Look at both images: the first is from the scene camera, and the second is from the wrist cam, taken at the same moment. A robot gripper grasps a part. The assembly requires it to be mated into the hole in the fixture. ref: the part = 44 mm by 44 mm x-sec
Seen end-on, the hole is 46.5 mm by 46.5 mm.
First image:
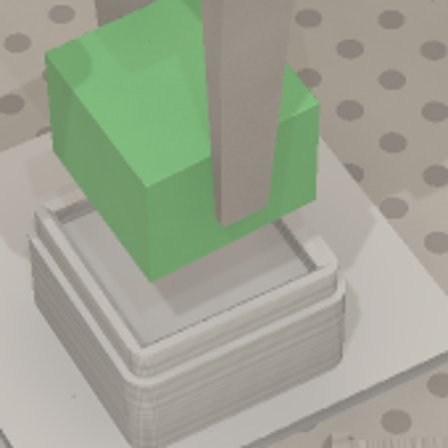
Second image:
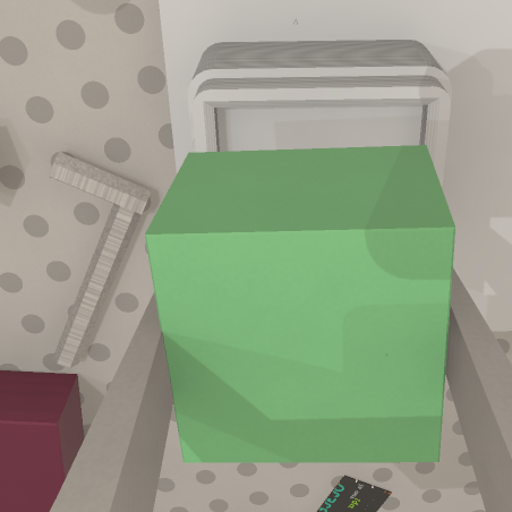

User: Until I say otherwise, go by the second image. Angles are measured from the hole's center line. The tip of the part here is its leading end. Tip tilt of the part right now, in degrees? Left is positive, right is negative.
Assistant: -3°
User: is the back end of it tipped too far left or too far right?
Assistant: left
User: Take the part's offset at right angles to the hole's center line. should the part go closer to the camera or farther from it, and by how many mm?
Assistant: farther from the camera, 1.7 mm
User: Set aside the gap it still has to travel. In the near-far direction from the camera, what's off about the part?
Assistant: It's too near the camera.
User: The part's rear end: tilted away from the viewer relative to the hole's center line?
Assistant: no
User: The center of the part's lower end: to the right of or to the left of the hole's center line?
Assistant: left
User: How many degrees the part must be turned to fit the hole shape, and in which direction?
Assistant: 2° clockwise
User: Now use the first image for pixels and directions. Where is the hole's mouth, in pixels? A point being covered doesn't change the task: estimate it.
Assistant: (184, 234)
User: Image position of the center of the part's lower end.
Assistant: (183, 176)
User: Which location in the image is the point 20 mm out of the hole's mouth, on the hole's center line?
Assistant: (183, 178)
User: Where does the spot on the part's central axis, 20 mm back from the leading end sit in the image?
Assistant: (182, 121)
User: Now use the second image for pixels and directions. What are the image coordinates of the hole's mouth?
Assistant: (320, 207)
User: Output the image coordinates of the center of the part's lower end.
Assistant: (310, 253)
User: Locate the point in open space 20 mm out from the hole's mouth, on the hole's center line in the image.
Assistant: (324, 248)
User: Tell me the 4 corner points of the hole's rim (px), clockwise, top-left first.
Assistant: (213, 110), (429, 107), (413, 291), (226, 294)
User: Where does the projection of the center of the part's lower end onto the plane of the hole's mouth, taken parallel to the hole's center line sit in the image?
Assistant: (307, 201)
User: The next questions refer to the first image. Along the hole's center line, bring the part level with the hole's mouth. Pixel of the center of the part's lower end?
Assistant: (185, 245)
